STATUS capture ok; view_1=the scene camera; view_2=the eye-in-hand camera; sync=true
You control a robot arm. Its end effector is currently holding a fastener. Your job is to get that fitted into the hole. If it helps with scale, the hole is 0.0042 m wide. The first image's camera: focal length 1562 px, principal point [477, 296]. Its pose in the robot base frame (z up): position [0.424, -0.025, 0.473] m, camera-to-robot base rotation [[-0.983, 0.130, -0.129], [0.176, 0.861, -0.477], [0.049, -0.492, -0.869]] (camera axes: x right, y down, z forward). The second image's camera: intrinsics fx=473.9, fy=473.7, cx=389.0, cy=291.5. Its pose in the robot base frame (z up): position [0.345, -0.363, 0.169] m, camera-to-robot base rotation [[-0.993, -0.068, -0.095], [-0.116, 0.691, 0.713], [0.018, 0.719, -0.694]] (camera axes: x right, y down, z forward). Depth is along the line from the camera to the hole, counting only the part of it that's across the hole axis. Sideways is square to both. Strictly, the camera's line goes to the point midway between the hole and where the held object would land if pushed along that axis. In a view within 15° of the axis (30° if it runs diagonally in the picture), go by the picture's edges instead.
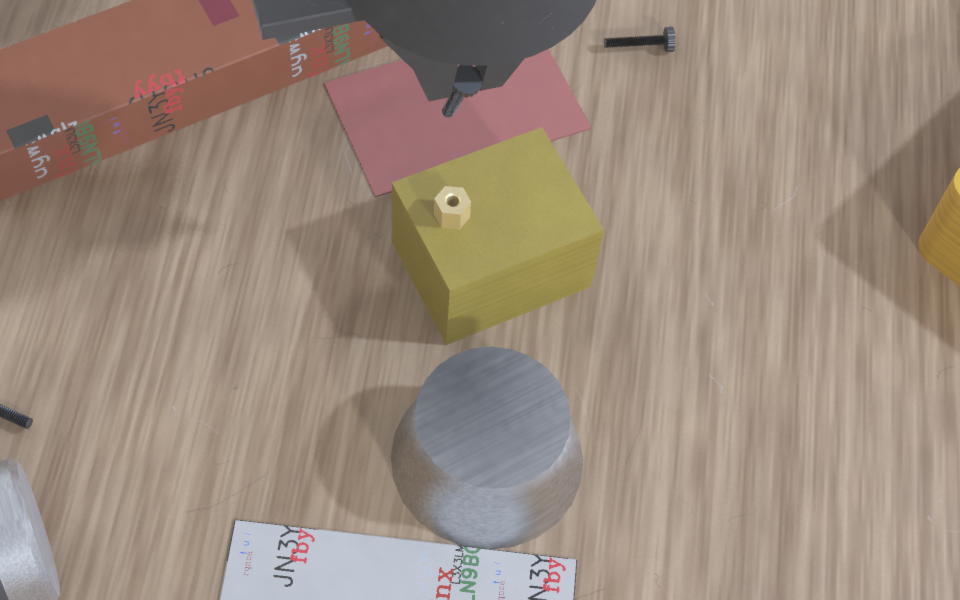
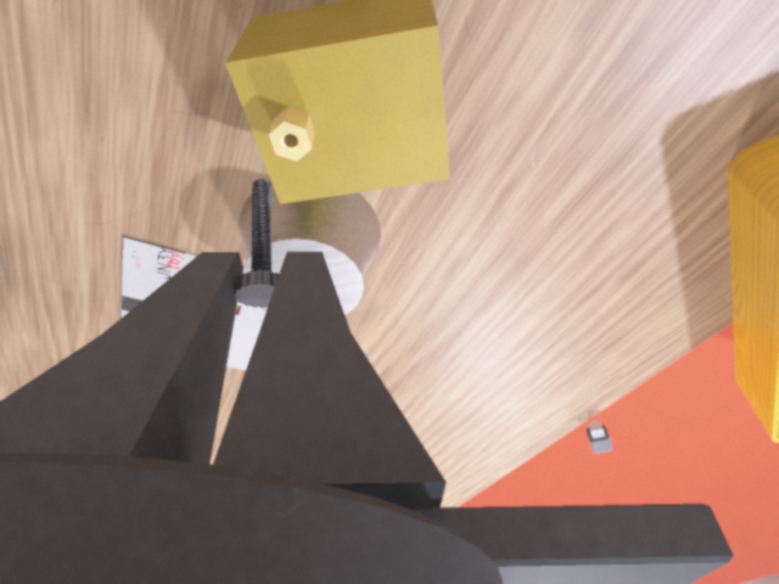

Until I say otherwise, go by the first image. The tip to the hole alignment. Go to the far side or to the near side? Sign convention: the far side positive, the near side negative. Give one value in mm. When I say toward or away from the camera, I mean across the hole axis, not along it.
-9.0
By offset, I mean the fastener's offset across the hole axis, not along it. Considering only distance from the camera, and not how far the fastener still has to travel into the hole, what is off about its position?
It is too far from the camera
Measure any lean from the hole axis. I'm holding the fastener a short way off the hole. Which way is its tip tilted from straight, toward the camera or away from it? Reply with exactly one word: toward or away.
away
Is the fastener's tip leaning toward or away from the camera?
It's leaning away from the camera.
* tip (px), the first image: [448, 111]
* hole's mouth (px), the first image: [452, 200]
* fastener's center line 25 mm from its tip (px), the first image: [465, 80]
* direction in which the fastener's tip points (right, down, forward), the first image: [-0.23, 0.25, 0.94]
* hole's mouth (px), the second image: [290, 142]
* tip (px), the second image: [261, 184]
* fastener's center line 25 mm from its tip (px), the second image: [261, 288]
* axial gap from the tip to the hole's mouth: 35.5 mm
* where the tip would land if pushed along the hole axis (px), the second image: [284, 108]
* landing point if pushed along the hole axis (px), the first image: [444, 176]
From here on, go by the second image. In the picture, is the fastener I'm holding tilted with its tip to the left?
Yes
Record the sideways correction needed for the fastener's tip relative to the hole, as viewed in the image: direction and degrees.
Right, 12°
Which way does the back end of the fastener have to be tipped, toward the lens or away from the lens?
Toward the lens
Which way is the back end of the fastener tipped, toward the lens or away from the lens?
Away from the lens
